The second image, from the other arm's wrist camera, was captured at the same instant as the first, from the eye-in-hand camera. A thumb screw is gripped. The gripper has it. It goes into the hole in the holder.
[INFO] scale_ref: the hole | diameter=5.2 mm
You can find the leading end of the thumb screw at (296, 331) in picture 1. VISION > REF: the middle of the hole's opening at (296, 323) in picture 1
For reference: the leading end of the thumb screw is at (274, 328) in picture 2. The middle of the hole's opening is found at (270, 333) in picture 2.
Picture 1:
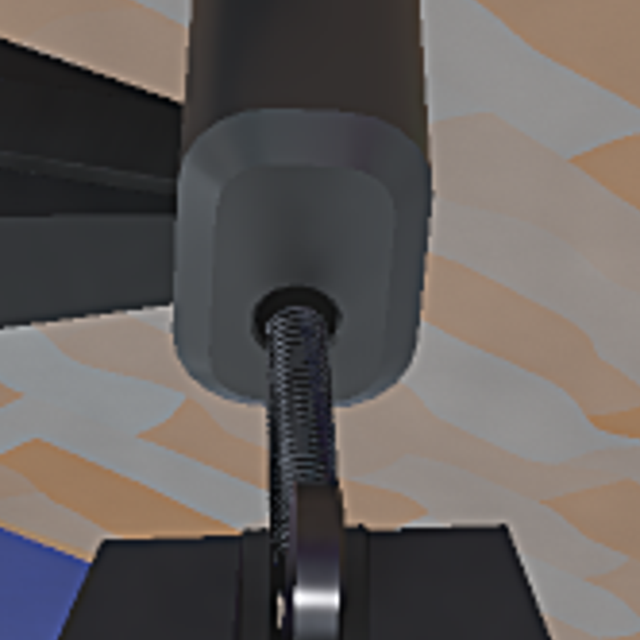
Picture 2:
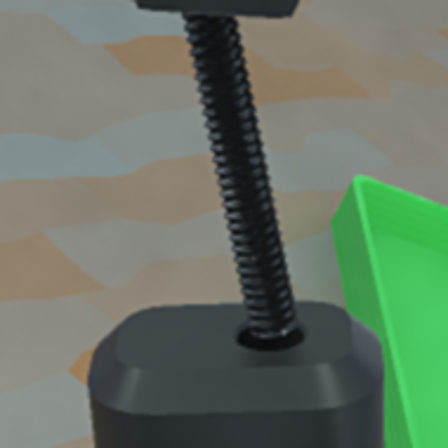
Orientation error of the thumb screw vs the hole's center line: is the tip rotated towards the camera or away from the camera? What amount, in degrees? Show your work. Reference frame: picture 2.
If it were straight, the thumb screw would be seen about 63° from end-on
It's seen about 64° from end-on
Its tail end leans 64 - 63 = 1° away from the camera, so its tip points towards the camera
So: Towards, 1 deg

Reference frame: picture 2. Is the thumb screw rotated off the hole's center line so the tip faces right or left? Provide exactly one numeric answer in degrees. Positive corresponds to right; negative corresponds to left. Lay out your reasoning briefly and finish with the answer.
Tip at (274, 328)
20 mm back along its center line: (222, 80)
If it were straight, that would be at (264, 77)
The difference has a component of 41.3 px left
At about 14.11 px/mm, that's 41.3 / 14.11 = 2.9 mm
Its tail end leans asin(2.9 / 20) = 8° that way, so its tip points right
So: 8
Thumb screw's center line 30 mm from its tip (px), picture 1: (309, 613)
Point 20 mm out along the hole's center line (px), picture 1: (294, 540)
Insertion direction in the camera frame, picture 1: [-0.03, -0.57, 0.82]
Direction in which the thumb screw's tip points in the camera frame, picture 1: [-0.05, -0.44, 0.90]
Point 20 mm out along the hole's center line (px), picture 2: (259, 83)
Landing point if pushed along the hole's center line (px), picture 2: (275, 333)
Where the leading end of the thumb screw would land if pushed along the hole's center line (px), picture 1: (296, 327)
